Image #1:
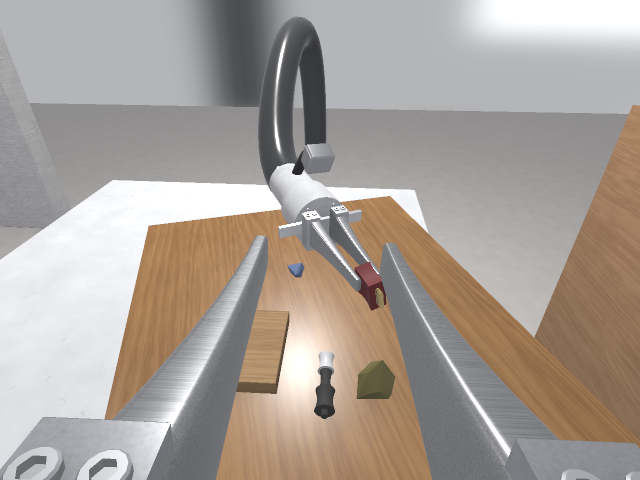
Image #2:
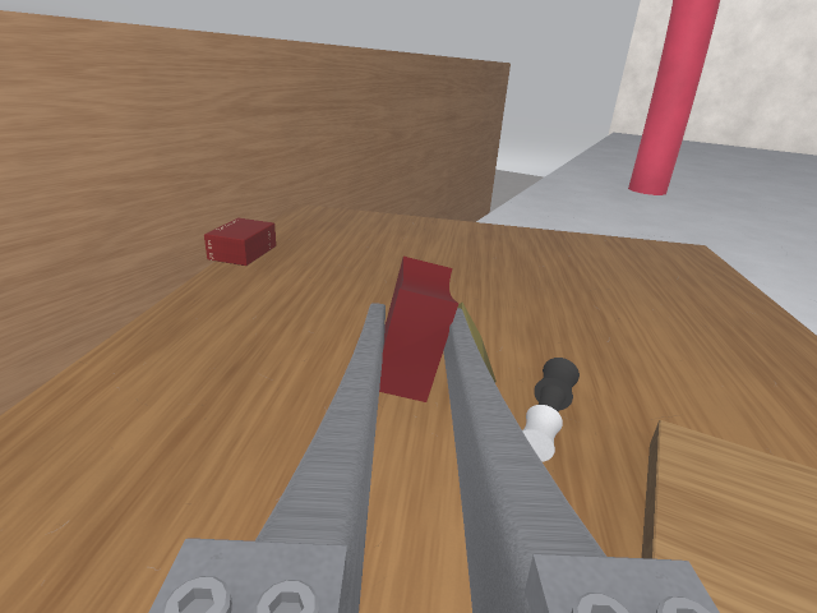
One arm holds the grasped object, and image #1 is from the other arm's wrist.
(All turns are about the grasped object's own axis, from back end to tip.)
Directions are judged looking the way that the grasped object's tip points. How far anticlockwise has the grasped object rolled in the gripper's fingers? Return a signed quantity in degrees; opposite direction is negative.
-11
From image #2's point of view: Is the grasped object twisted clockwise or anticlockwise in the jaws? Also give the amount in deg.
11° clockwise
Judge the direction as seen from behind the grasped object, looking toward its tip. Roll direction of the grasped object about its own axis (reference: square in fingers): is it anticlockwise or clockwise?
Clockwise
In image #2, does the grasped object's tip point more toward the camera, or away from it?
Away
